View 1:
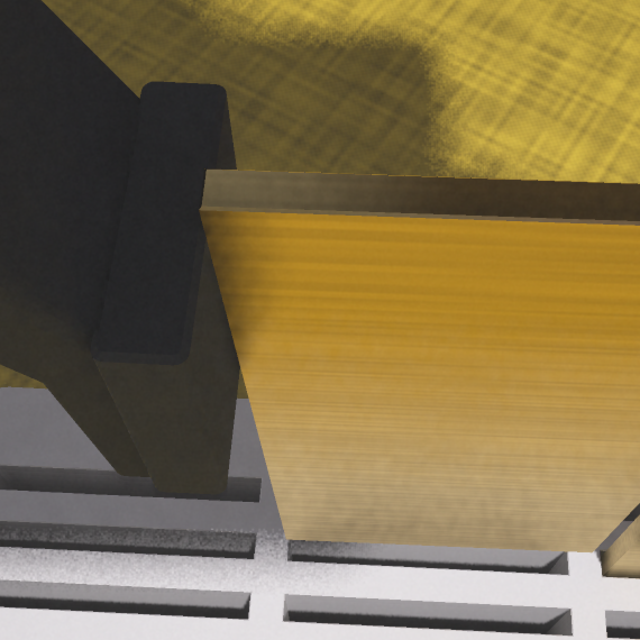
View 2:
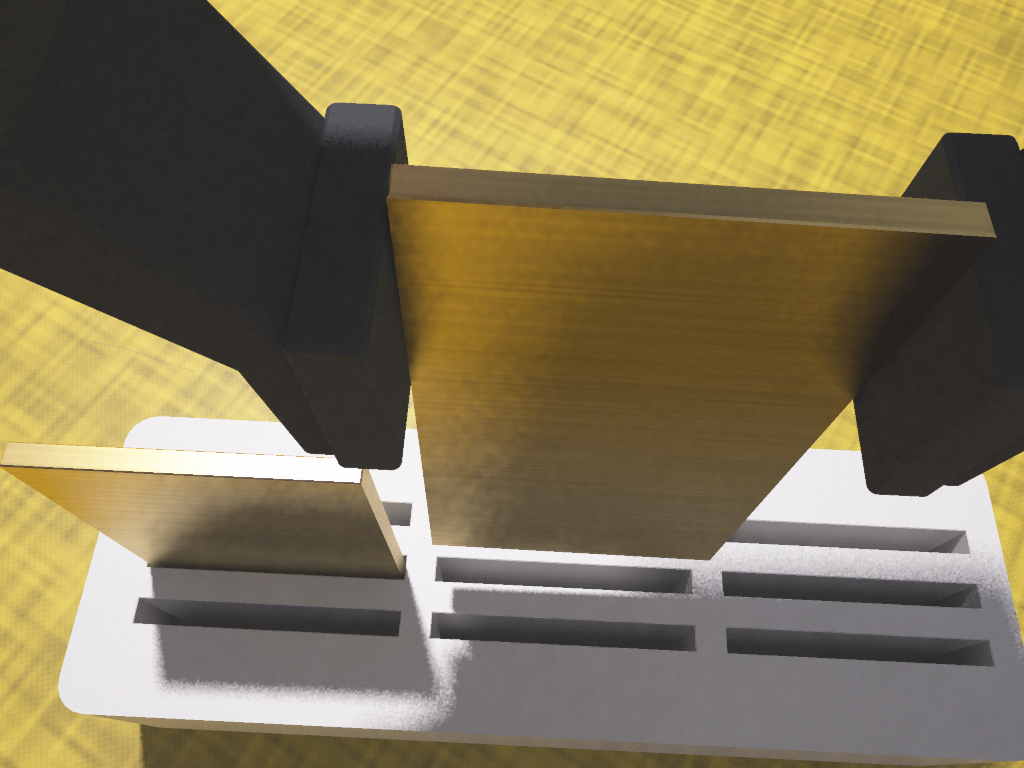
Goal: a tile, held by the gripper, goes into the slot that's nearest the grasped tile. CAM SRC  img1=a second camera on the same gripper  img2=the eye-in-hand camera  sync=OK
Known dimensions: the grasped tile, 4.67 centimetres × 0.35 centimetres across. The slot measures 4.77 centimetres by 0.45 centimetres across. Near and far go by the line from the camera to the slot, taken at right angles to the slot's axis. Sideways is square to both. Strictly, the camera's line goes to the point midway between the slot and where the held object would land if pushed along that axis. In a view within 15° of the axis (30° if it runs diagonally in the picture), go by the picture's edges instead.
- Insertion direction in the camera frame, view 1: [-0.02, 0.44, 0.90]
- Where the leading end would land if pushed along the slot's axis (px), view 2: [564, 566]
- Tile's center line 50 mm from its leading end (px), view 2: [618, 408]
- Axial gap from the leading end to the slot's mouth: 16.1 mm
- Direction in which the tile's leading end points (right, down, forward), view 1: [0.01, 0.41, 0.91]
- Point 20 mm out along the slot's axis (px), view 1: [441, 516]
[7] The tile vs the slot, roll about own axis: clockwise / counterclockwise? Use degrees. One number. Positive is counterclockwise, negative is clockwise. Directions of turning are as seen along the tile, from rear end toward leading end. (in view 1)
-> 0
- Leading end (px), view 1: [438, 535]
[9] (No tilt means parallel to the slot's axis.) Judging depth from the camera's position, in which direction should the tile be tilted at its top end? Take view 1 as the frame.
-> Away from the camera's position
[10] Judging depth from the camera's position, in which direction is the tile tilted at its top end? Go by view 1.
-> Toward the camera's position
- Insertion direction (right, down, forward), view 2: [-0.02, 0.44, 0.90]
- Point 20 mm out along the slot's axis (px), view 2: [573, 546]
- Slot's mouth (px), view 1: [428, 554]
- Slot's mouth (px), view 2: [564, 575]
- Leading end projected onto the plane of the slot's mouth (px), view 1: [428, 564]
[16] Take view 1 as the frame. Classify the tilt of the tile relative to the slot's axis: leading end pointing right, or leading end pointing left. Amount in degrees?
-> Right, 1°
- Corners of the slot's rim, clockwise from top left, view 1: [289, 535], [567, 548], [568, 574], [287, 560]
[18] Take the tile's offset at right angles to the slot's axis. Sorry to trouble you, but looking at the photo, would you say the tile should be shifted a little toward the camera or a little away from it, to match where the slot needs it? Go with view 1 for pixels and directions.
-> away
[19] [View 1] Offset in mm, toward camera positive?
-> 1.6 mm
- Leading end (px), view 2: [571, 543]
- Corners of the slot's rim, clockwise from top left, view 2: [437, 556], [691, 569], [693, 594], [434, 581]
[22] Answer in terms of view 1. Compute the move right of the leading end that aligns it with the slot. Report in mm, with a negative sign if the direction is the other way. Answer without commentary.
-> -0.6
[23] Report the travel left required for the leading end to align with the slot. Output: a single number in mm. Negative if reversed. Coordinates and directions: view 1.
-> 0.6
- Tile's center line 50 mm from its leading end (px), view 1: [478, 406]
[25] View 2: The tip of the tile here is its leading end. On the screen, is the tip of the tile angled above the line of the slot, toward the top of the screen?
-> No
